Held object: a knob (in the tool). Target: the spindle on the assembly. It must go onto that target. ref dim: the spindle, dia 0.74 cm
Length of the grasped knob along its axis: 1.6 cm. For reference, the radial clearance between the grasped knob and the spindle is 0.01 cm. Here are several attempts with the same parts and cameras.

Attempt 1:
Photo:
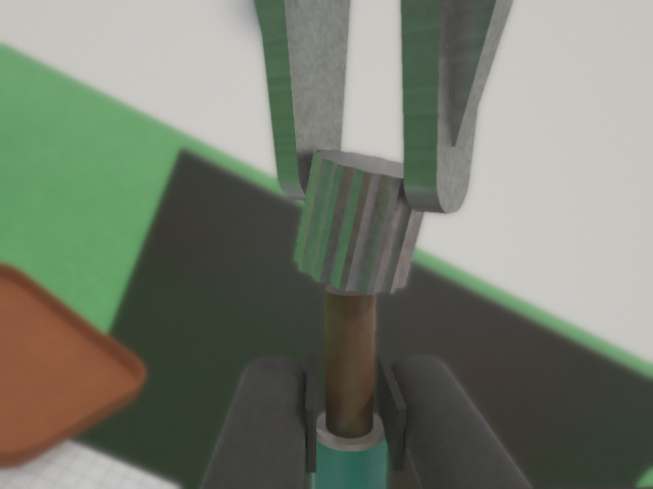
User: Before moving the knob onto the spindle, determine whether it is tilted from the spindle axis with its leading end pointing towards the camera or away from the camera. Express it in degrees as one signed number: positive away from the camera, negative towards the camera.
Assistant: 6
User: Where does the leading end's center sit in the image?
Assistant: (349, 269)
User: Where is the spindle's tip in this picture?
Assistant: (350, 288)

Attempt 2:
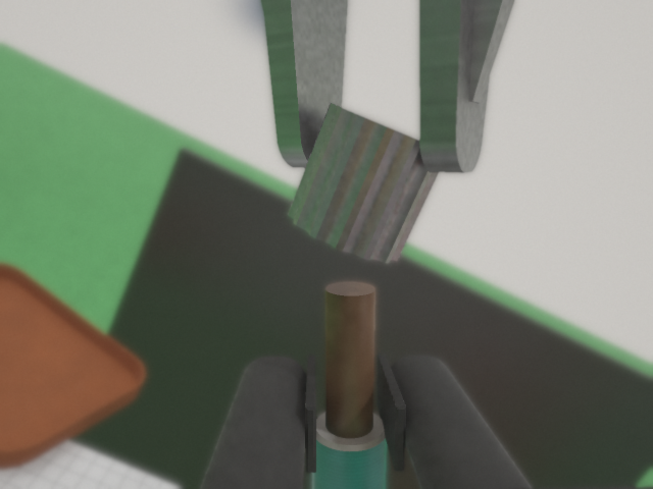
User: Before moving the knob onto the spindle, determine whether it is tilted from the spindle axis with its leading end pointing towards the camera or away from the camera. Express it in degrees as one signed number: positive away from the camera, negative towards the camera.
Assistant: 4
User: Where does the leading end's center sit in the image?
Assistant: (343, 234)
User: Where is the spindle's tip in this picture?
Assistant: (350, 288)

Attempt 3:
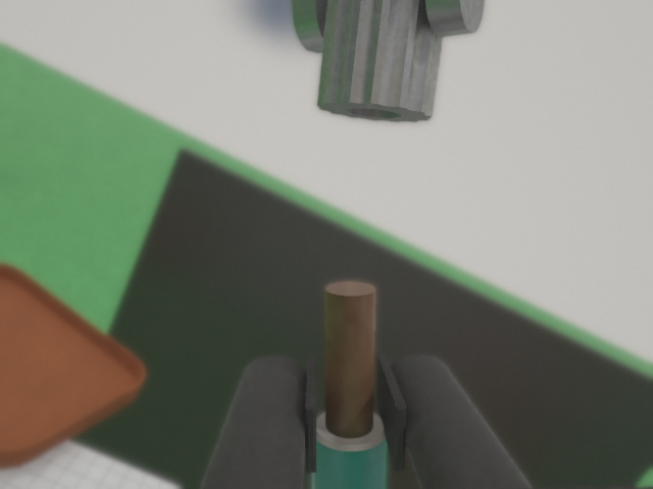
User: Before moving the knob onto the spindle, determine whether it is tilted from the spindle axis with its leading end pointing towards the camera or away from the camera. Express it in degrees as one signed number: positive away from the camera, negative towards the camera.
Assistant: -5
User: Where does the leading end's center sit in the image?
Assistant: (373, 113)
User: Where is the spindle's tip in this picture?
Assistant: (350, 288)

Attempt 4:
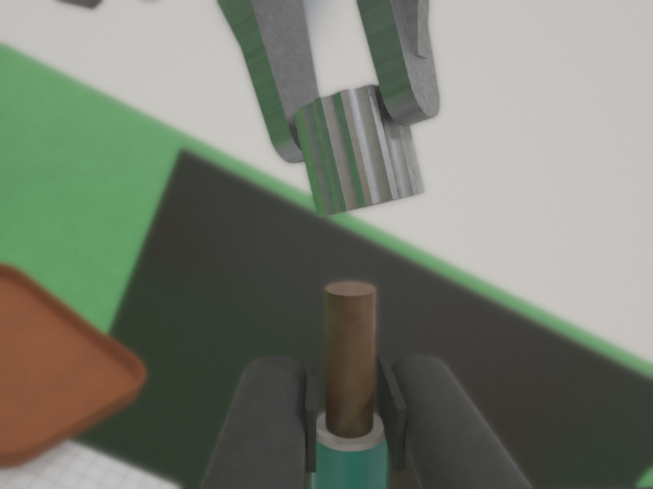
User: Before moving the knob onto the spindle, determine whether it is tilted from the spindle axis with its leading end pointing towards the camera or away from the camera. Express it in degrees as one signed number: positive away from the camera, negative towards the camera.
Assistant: -8
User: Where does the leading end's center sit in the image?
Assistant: (370, 205)
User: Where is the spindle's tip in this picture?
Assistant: (350, 288)
